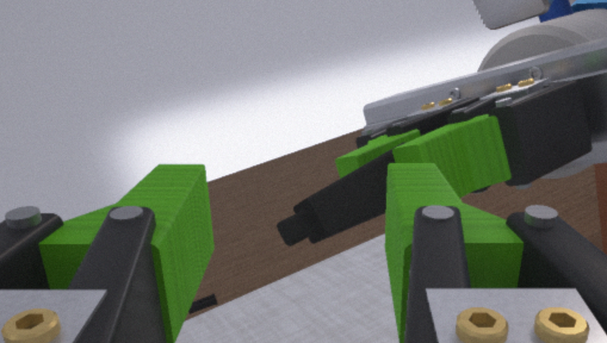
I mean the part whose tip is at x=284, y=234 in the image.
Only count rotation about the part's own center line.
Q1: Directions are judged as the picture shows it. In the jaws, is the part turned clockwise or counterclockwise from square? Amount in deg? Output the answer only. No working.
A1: 17° counterclockwise
